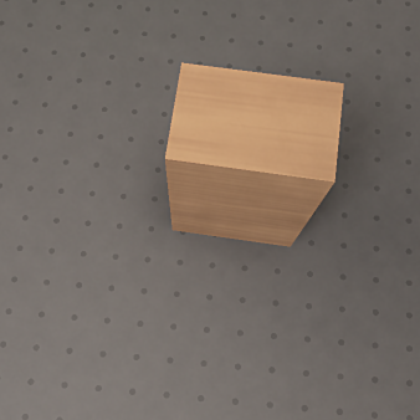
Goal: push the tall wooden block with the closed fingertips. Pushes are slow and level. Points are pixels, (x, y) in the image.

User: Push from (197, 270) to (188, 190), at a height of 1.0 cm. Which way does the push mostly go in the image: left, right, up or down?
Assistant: up

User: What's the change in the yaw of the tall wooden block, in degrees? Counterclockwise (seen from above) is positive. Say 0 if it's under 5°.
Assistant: -31
